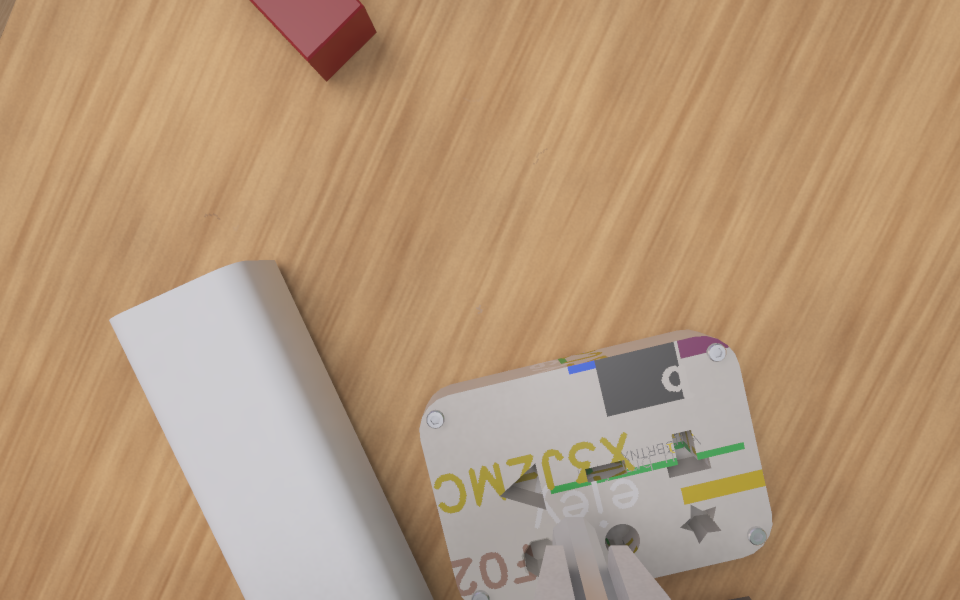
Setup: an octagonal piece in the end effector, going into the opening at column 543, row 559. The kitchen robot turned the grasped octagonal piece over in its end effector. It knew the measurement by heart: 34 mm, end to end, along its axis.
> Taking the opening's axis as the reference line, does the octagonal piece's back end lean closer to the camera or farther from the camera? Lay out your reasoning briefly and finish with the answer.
If it were straight, the octagonal piece would be seen about 24° from end-on
It's seen about 30° from end-on
Its back end leans 30 - 24 = 6° farther from the camera, so its tip points closer to the camera
So: Farther
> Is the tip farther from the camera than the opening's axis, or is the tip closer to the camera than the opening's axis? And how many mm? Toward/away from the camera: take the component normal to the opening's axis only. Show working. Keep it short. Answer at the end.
Tip at [573, 536], opening at [543, 559]
Gap along the axis ≈ 22.1 mm
Pushed straight in, it lands at [562, 502]
Its miss has a component of 50.4 px closer to the camera
Scale that way ≈ 3.53 px/mm
Offset = 50.4 / 3.53 = 14.3 mm
So: 14.3 mm closer
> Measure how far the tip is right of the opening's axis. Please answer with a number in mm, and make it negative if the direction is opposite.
8.9
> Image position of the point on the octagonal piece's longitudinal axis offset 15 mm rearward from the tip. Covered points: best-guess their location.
[582, 571]
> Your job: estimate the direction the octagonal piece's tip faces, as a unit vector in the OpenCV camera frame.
[0.00, -0.18, 0.98]
